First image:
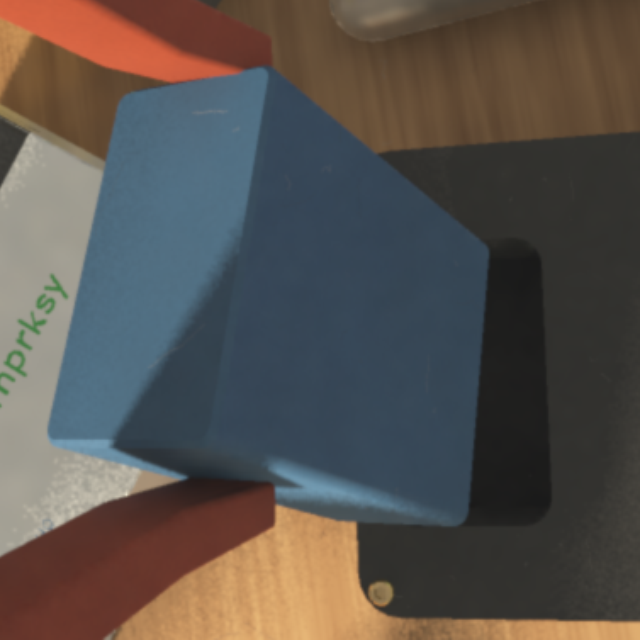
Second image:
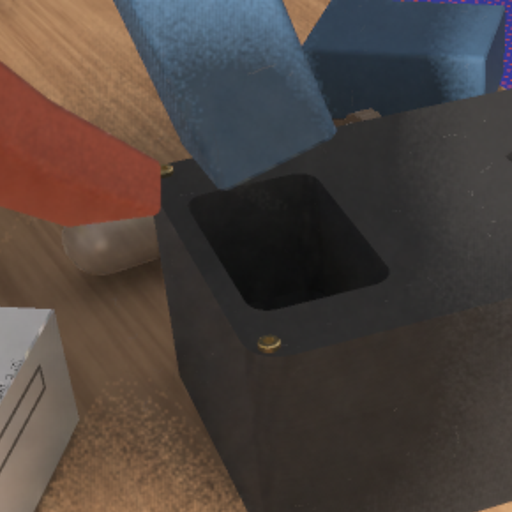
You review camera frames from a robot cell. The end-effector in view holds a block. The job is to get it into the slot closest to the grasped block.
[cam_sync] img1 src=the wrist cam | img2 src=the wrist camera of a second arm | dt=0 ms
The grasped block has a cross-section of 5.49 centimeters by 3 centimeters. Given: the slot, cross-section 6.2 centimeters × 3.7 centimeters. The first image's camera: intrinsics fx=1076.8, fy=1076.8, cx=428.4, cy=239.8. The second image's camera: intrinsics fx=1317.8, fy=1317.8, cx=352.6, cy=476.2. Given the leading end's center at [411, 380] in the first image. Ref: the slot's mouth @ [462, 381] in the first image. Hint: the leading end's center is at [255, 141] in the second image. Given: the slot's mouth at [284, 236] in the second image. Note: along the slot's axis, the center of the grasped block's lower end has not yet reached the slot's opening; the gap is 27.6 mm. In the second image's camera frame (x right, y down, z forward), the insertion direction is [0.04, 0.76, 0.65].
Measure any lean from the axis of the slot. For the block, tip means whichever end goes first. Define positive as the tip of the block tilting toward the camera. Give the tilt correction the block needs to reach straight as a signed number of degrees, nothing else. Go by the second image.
-10
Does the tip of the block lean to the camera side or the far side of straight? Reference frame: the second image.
It leans to the camera side, by 10°.
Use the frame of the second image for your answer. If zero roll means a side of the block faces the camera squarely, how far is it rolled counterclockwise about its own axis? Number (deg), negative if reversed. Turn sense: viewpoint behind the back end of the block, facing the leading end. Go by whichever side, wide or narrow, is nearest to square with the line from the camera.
+6
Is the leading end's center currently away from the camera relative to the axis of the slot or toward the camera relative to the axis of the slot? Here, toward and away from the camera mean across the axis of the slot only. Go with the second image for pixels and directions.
toward
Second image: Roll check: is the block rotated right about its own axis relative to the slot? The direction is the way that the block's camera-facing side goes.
no
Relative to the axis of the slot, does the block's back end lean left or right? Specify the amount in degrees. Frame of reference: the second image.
left, 19°
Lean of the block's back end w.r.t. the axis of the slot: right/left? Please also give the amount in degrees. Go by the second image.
left, 19°
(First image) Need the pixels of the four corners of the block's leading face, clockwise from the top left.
[365, 257], [487, 246], [465, 522], [333, 516]
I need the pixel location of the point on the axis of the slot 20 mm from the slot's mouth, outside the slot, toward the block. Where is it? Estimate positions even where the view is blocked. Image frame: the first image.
[443, 380]
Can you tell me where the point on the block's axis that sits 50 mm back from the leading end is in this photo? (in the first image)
[260, 301]
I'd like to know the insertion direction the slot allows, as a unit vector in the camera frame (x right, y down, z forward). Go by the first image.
[0.21, 0.13, 0.97]
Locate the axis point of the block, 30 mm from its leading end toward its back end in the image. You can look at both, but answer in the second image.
[202, 22]
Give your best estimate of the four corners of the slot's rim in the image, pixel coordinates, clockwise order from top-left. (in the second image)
[182, 198], [310, 169], [397, 279], [253, 315]
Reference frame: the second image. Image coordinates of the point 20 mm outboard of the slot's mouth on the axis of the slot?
[277, 165]
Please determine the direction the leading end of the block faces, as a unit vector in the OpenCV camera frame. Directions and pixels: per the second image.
[0.37, 0.78, 0.49]
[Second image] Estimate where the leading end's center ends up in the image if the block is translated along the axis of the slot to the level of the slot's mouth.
[265, 240]
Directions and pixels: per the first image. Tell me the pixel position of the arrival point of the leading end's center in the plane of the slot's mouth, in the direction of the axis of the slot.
[440, 380]
